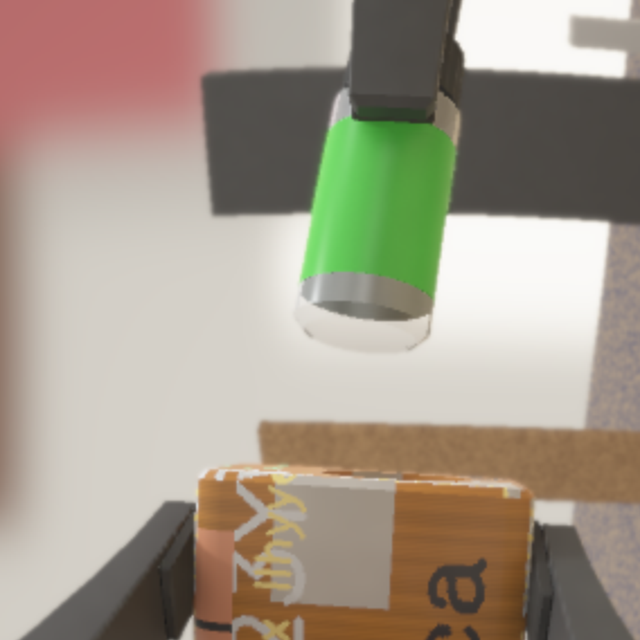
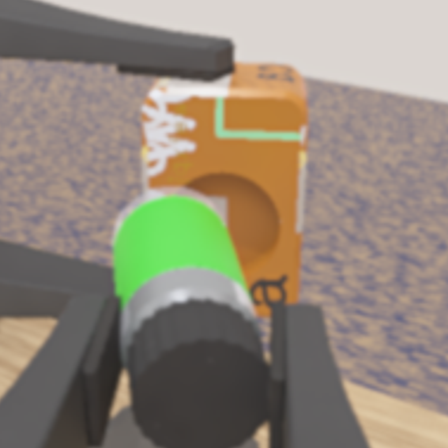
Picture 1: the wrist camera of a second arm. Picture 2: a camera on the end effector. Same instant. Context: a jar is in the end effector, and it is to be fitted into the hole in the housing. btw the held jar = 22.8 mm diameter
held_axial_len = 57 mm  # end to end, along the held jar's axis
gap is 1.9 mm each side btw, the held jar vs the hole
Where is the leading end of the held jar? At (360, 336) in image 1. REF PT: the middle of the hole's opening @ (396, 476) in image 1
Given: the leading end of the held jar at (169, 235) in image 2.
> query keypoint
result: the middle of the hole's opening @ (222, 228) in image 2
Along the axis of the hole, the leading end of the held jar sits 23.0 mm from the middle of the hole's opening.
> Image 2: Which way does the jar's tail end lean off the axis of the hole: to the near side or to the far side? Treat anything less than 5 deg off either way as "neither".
neither

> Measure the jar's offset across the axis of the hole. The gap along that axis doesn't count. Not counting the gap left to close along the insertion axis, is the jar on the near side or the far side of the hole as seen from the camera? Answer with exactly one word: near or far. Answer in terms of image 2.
near

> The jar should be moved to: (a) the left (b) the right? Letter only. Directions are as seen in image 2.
b

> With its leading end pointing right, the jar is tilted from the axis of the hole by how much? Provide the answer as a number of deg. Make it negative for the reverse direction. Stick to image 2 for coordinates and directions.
-11.4

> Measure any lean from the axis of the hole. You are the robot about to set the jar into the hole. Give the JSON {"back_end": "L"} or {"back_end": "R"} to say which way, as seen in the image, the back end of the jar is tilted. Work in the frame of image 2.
{"back_end": "R"}

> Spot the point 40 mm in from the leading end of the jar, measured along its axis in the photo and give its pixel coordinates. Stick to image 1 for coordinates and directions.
(394, 129)

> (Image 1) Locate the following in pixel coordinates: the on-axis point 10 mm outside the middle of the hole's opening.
(400, 419)

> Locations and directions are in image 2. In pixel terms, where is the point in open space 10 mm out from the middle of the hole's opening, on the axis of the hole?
(219, 244)

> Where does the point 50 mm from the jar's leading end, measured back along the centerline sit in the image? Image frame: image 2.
(197, 373)

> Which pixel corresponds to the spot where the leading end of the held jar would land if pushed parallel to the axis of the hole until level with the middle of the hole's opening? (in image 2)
(179, 197)

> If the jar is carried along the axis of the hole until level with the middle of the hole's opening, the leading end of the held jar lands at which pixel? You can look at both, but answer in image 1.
(351, 476)

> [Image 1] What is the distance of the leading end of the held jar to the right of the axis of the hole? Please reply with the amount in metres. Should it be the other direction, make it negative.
-0.008
